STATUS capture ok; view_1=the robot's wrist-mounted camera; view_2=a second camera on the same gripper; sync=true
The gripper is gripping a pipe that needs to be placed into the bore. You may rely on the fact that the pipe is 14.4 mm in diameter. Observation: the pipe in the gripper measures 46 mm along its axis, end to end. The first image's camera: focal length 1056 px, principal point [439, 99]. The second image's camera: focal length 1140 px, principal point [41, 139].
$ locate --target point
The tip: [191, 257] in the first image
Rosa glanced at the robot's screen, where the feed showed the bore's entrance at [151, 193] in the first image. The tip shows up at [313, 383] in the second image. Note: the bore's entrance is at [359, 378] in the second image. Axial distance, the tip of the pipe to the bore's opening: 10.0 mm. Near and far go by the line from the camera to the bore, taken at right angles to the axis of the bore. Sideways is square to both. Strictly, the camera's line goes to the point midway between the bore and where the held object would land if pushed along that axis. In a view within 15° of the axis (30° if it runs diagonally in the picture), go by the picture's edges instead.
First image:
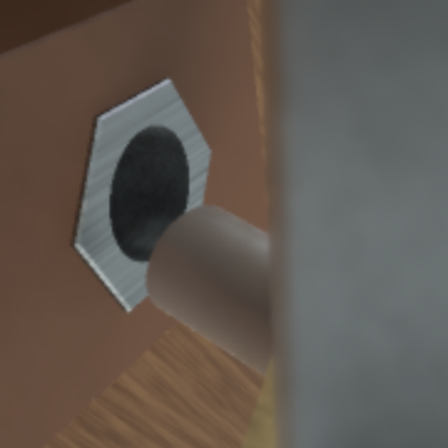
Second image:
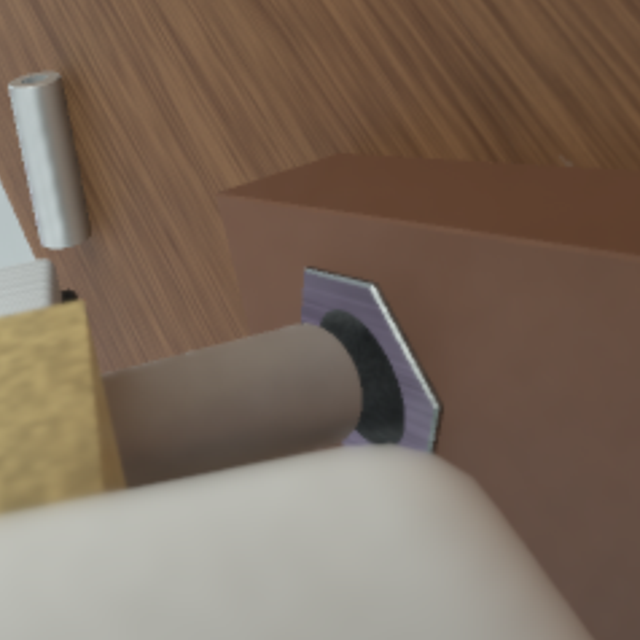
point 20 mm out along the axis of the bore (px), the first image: [285, 209]
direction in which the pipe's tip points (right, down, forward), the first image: [-0.80, -0.33, 0.51]
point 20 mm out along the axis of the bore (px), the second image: [222, 432]
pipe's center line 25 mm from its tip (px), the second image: [151, 432]
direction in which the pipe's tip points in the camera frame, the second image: [0.82, -0.09, 0.56]
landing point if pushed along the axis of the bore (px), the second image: [384, 356]
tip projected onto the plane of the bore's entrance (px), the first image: [124, 248]

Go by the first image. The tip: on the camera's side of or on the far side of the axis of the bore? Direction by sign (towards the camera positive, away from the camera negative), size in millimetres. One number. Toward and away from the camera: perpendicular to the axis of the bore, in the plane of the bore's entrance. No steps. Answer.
4.1

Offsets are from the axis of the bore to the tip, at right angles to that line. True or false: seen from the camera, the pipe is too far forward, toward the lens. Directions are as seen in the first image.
True

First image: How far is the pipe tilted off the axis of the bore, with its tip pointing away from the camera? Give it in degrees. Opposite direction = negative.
10

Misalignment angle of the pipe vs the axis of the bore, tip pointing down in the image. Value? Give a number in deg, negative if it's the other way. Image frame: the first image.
-17

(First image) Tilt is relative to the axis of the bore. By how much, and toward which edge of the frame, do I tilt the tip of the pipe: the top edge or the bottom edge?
17° toward the bottom edge

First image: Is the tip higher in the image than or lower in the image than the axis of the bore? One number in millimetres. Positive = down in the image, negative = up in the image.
7.6

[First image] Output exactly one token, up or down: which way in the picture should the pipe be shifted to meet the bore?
up

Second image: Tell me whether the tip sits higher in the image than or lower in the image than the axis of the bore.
higher

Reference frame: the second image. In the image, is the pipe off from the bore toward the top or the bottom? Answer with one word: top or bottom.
top
